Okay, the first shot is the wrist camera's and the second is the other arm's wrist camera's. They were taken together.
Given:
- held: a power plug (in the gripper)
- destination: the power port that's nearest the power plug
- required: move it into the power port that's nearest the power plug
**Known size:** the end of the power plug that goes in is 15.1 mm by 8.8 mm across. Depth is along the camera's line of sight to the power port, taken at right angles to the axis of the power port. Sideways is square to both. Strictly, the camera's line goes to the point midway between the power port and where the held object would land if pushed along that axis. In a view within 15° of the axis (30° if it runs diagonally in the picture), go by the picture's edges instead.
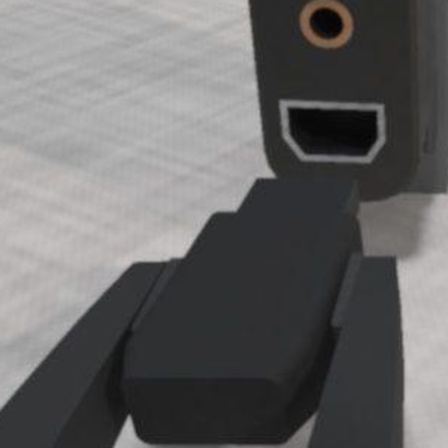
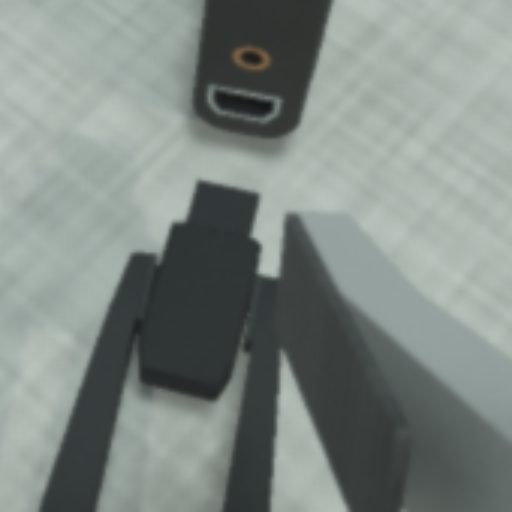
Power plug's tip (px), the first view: (310, 202)
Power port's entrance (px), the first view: (333, 132)
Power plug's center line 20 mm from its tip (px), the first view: (275, 273)
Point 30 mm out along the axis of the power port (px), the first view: (301, 217)
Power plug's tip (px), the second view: (228, 195)
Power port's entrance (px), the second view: (242, 104)
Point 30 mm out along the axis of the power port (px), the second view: (222, 208)
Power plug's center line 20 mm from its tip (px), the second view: (208, 268)
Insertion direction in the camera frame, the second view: [0.25, -0.79, 0.55]
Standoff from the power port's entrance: 26.5 mm
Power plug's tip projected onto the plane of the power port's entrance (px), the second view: (246, 104)
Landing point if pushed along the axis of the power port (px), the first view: (338, 129)

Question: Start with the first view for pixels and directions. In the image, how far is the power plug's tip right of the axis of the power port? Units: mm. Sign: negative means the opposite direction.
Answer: 0.6

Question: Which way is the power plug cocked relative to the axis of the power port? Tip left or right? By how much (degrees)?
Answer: 3 degrees right

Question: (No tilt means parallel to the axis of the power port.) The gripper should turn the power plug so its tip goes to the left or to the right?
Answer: So the tip goes to the left.

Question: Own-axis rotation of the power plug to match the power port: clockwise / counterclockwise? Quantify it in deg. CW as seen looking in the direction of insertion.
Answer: 3 degrees clockwise

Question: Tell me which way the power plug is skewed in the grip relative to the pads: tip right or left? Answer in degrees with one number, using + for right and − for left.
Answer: 3
